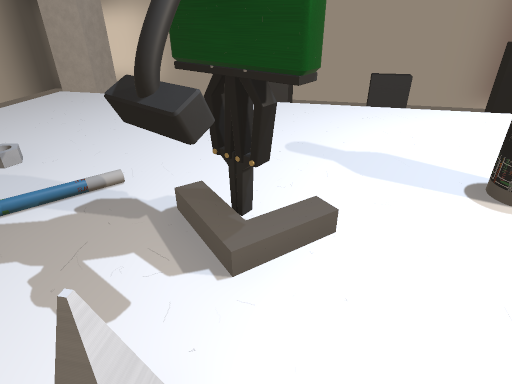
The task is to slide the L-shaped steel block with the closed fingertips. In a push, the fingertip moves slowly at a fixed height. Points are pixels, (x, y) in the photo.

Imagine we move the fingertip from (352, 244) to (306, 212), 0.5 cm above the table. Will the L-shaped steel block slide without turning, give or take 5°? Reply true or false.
false
